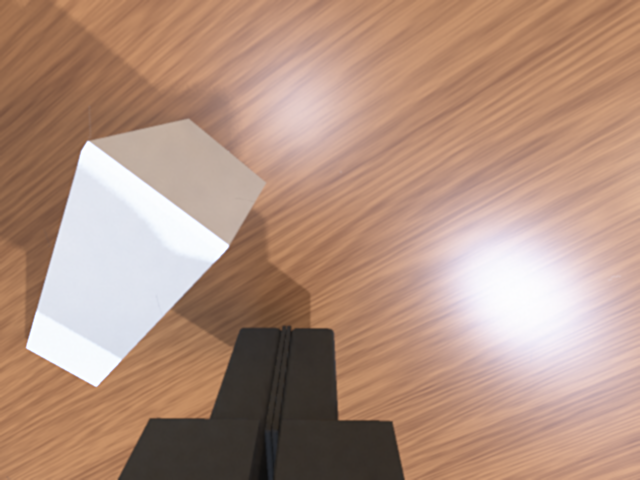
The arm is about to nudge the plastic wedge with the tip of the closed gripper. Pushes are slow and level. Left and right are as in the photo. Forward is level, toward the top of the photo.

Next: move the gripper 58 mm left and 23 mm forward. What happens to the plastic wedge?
It slides, and turns clockwise by about 45° (seen from above).

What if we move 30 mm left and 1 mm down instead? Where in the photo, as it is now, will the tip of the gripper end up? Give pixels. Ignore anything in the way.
(193, 352)

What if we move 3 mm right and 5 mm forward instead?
(297, 340)
